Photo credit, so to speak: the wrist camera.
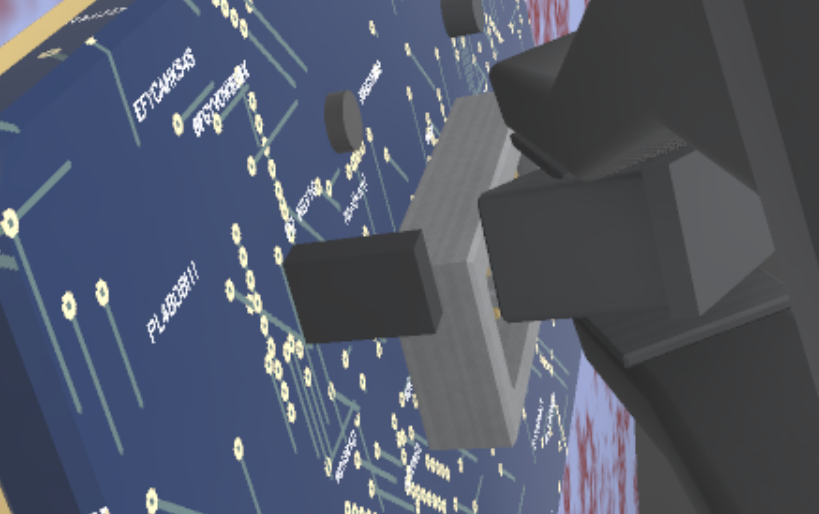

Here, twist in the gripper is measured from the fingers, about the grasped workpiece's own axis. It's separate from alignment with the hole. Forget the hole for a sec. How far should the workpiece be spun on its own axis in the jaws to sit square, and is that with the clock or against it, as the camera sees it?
17 degrees against the clock

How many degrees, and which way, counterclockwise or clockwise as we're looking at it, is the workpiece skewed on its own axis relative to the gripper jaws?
17 degrees clockwise

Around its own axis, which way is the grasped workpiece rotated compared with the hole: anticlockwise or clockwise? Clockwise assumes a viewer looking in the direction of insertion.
clockwise

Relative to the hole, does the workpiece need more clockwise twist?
No.

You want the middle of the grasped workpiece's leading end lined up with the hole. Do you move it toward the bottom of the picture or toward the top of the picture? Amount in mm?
down, 1.8 mm

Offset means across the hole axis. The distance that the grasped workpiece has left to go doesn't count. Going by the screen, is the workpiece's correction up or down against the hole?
The correction is down on the screen.

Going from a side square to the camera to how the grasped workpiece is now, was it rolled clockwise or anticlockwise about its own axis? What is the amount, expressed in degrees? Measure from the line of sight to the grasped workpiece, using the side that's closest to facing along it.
anticlockwise, 8 deg

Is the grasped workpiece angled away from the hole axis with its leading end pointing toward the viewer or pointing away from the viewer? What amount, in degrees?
away, 13 deg

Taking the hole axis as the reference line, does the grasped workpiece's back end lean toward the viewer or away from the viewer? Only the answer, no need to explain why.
toward

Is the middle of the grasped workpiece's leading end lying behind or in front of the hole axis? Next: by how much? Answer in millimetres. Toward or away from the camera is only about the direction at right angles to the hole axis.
in front, 1.1 mm
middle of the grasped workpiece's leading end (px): x=559, y=223
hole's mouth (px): x=522, y=246
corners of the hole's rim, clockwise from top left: x=529, y=124, x=551, y=223, x=513, y=394, x=485, y=277
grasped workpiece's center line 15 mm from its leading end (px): x=737, y=200
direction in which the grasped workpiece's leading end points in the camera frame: [-0.74, 0.14, 0.66]
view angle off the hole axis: 79 deg
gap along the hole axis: 3.7 mm
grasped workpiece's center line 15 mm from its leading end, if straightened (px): x=744, y=201
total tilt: 13 deg
